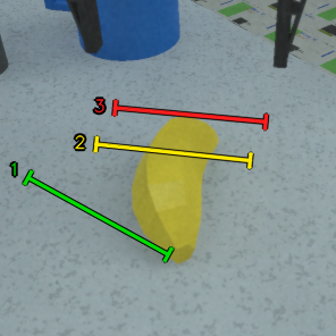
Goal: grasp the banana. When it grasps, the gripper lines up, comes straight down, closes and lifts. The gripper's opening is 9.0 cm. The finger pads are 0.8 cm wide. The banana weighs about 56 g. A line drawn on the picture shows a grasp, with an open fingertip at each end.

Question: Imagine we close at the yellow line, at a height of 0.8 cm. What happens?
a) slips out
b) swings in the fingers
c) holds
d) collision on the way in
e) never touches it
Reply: c
